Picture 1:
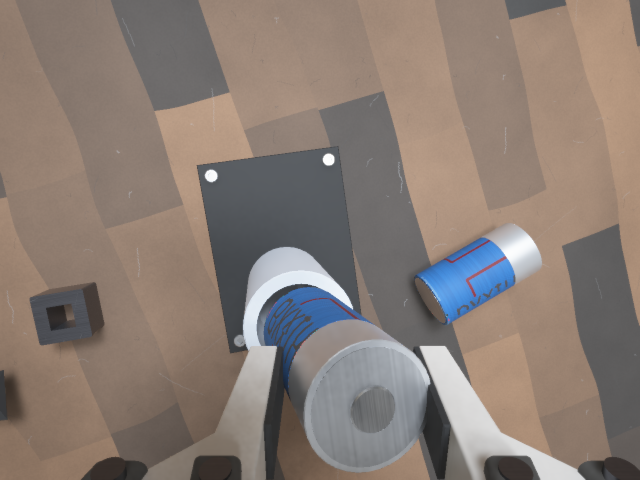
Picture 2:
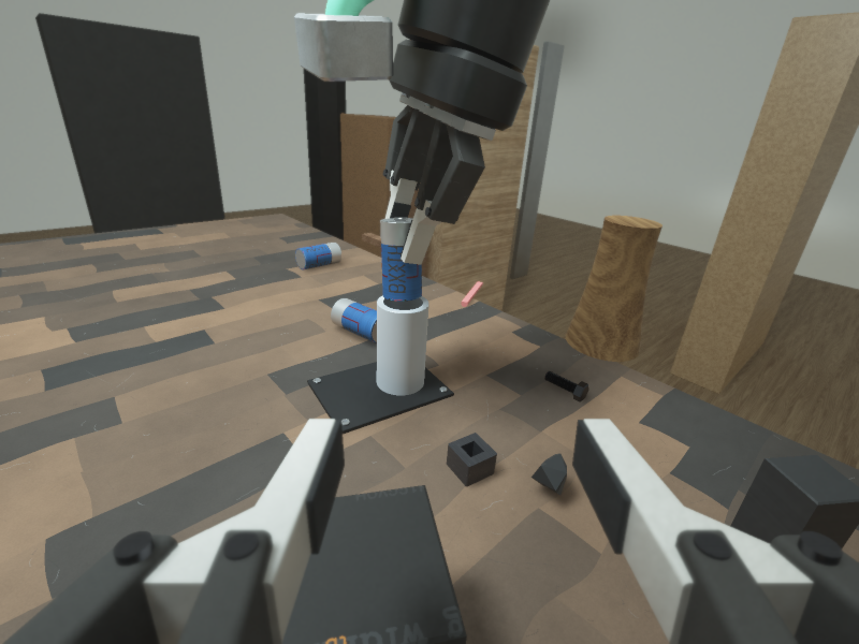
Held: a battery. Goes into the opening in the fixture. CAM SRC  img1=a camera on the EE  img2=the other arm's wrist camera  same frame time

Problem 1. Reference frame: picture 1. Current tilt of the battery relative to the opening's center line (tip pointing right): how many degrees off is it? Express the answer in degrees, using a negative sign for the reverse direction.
-7
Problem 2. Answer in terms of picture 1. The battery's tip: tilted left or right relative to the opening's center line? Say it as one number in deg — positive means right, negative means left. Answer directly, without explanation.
-7
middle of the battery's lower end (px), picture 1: (306, 329)
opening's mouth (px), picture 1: (300, 326)
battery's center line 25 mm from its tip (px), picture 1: (331, 359)
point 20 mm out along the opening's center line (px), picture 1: (307, 349)
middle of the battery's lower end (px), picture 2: (402, 295)
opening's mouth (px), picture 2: (403, 301)
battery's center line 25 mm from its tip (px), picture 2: (401, 258)
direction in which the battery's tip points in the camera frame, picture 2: [0.00, 0.95, 0.31]
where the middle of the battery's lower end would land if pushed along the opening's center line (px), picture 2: (402, 300)
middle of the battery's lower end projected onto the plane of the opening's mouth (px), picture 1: (305, 326)
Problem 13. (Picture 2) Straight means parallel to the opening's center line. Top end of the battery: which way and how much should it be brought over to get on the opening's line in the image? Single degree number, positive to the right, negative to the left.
3°
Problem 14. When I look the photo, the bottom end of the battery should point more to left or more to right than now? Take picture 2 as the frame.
left
